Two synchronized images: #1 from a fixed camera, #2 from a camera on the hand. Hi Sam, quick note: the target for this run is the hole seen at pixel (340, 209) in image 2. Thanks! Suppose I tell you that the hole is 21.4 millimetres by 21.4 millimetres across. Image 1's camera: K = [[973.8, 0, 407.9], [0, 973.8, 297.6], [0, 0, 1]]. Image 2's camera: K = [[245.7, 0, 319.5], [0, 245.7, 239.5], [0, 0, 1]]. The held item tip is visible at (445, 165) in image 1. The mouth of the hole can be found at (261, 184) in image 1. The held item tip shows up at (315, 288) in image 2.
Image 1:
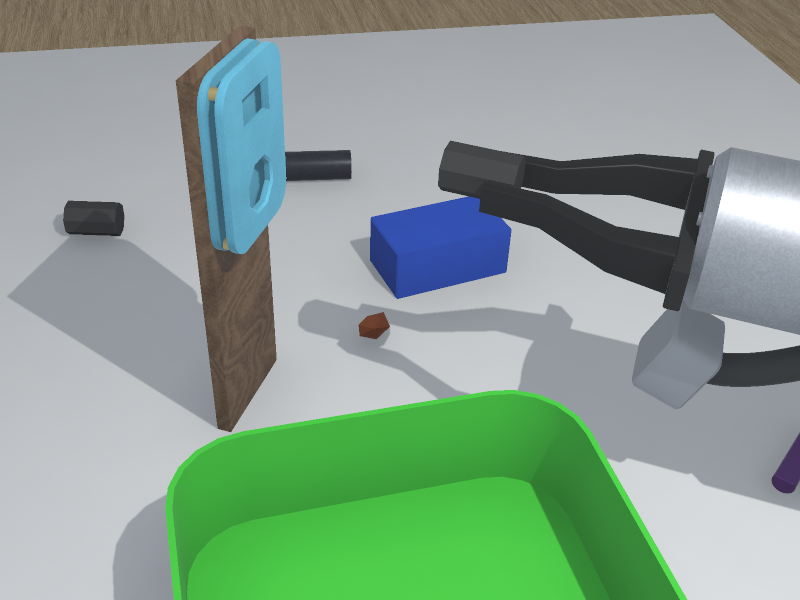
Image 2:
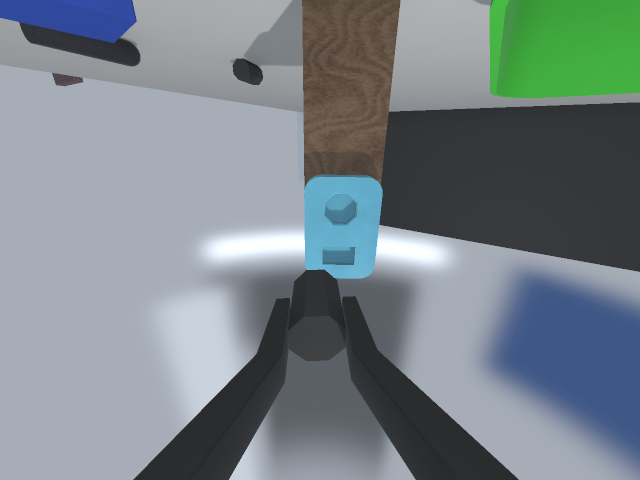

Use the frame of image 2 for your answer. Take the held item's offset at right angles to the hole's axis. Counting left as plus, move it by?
-16.6 mm
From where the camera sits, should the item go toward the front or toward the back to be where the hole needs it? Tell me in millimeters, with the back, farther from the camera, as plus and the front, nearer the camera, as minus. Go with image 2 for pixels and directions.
-14.1 mm
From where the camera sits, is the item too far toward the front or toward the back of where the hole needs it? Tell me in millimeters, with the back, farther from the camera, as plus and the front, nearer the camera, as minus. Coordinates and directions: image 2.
+14.1 mm
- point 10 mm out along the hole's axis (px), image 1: (283, 188)
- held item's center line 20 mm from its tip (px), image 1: (493, 176)
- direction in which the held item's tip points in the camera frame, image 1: [-0.94, -0.24, 0.23]
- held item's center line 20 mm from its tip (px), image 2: (316, 318)
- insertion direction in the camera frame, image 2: [0.01, -0.38, 0.92]
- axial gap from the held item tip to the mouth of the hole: 74.1 mm
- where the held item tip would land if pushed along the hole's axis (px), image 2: (318, 230)
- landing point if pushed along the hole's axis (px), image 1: (274, 134)
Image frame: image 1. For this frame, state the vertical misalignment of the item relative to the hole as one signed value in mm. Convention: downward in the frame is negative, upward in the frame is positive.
+21.3 mm
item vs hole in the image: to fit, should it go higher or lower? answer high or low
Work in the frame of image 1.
low
